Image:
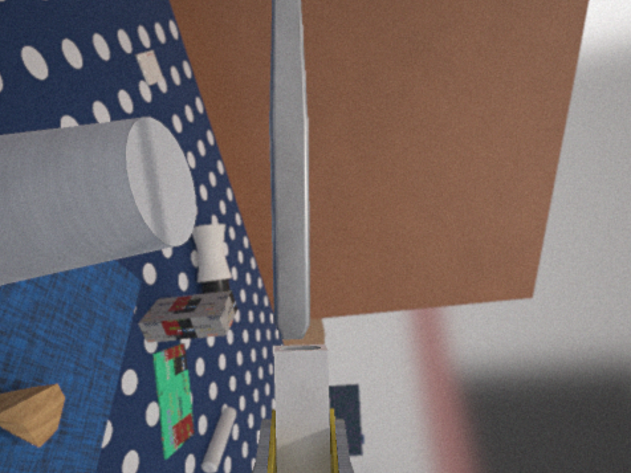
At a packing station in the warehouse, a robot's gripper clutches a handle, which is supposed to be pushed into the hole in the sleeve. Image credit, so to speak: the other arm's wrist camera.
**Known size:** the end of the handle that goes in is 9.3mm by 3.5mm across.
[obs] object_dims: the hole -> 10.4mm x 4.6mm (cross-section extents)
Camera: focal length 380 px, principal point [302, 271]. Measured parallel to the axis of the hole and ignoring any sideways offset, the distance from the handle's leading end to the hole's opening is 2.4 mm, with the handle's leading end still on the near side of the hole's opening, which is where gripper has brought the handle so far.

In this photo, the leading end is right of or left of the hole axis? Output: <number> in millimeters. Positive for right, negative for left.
-2

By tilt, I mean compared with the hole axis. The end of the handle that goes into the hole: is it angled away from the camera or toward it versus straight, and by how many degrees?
Away from the camera, 7.4°

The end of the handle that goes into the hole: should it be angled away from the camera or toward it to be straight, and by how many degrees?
Toward the camera, 7.4°

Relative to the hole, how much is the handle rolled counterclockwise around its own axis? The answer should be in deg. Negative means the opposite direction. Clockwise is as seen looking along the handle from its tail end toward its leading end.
2.0
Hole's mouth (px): [300, 348]
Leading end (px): [292, 338]
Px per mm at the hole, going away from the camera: 0.8
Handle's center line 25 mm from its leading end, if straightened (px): [290, 240]
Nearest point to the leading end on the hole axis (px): [300, 338]
